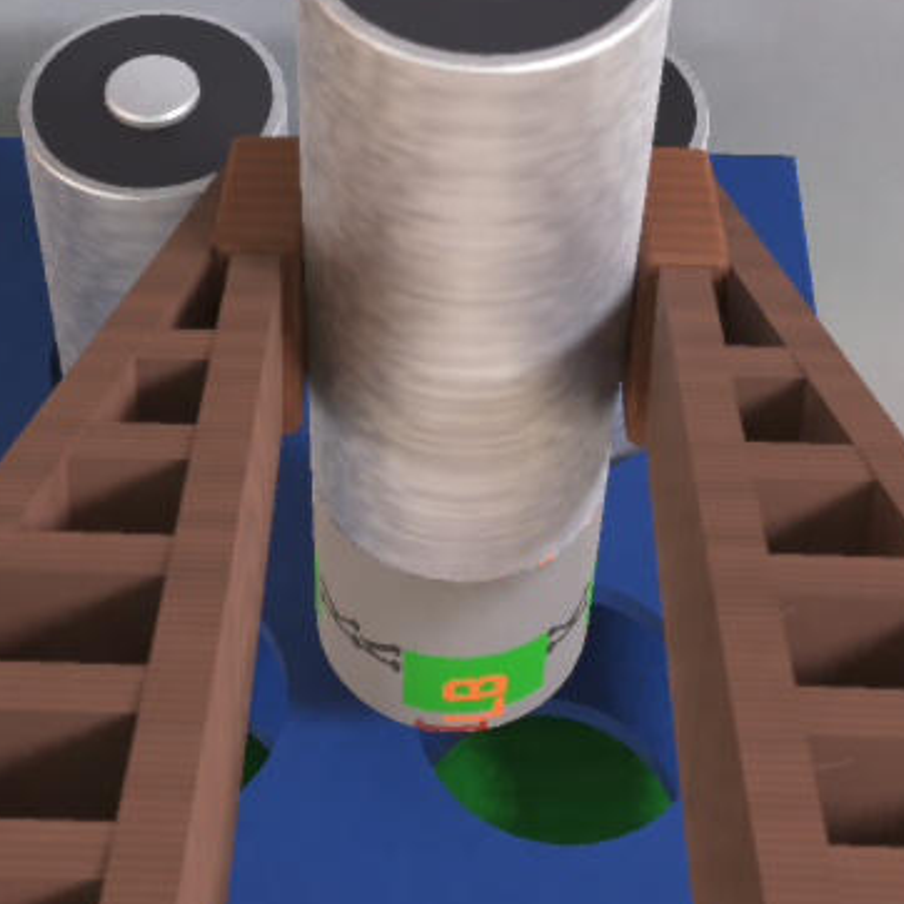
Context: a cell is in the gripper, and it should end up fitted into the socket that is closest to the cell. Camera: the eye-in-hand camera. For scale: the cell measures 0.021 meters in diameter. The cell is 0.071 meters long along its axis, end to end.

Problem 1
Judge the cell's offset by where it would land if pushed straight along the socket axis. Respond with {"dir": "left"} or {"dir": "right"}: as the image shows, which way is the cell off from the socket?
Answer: {"dir": "left"}
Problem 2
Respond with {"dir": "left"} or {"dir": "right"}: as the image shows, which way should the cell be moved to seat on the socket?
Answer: {"dir": "right"}
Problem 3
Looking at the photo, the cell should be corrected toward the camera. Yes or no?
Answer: Yes
